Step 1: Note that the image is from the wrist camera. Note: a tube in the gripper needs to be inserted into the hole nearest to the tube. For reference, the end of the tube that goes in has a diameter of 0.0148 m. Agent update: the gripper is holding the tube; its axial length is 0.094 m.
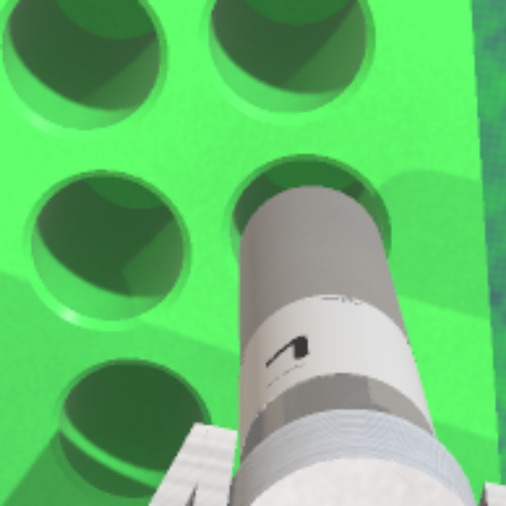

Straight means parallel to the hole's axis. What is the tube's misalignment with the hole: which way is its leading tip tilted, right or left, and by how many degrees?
Left, 2 degrees

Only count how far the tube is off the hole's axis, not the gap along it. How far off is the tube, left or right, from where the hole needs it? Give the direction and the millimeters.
0.6 mm right

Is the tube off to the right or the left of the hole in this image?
The right

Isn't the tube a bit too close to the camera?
Yes

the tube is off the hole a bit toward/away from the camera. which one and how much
toward, 6.5 mm

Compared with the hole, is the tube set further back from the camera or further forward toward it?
Further forward

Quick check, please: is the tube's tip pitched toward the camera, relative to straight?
No
